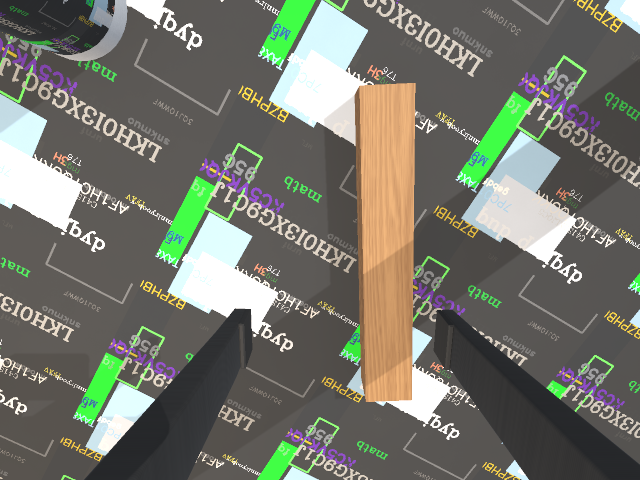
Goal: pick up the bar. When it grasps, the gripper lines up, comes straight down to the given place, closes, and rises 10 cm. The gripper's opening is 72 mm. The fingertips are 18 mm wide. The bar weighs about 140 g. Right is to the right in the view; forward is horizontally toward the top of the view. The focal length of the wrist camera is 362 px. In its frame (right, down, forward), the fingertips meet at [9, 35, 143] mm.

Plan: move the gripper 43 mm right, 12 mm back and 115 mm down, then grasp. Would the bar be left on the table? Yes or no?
No
